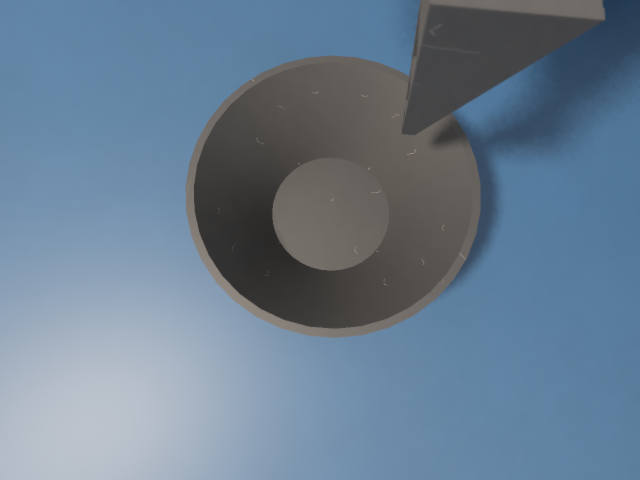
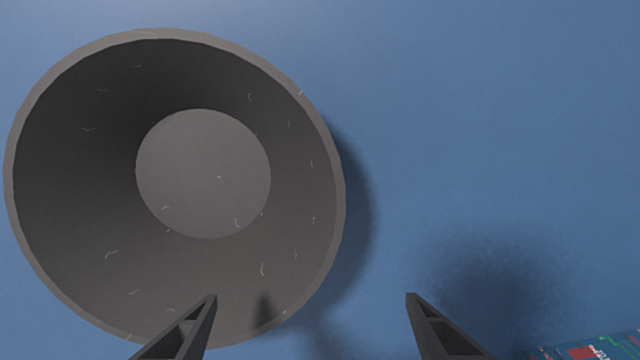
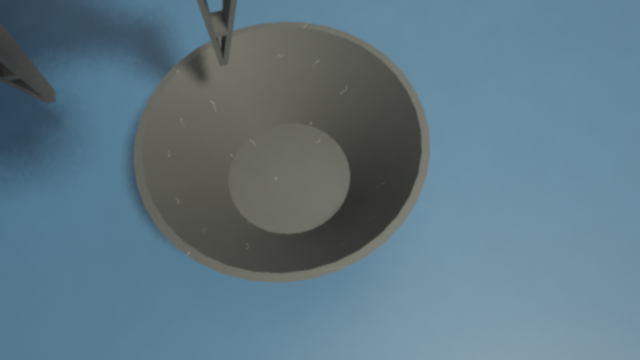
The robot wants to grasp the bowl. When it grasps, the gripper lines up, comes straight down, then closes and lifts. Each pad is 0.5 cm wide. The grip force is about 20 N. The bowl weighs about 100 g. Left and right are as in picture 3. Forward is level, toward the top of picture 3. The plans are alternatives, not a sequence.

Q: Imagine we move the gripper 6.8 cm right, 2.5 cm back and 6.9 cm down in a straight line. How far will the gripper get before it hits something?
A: About 3.4 cm

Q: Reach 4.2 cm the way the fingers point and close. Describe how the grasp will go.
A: It swings in the fingers, since they grip too far from its center of mass.
